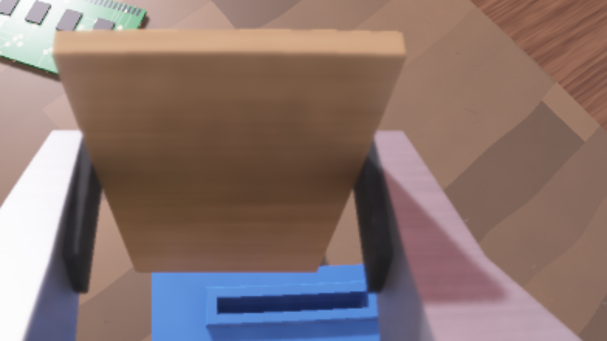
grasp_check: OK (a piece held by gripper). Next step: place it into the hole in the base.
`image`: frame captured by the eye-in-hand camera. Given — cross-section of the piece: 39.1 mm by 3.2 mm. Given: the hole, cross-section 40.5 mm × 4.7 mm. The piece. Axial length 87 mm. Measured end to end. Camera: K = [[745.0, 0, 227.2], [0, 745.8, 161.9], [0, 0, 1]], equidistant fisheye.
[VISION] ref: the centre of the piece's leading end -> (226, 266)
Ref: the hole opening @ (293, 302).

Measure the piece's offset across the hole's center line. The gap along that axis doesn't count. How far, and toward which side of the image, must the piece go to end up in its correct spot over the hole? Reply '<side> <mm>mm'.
right 17.7mm
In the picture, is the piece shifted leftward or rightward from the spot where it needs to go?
It's shifted leftward.
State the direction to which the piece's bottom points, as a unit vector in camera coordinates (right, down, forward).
[-0.01, 0.41, 0.91]
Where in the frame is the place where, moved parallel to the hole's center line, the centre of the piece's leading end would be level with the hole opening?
(226, 307)
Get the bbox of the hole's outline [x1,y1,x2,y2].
[216, 290, 369, 314]
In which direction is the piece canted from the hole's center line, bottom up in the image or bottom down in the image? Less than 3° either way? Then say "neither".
neither
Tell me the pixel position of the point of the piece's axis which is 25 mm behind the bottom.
(226, 228)
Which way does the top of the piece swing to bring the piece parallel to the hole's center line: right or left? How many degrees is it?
0.3° left
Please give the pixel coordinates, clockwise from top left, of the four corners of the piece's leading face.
(136, 258), (316, 258), (316, 272), (135, 272)
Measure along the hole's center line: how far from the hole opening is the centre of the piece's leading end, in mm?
37.0 mm
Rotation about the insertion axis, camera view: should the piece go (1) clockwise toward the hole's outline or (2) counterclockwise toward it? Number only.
2
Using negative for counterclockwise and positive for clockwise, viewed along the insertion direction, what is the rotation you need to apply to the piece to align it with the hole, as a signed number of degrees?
-1.9°
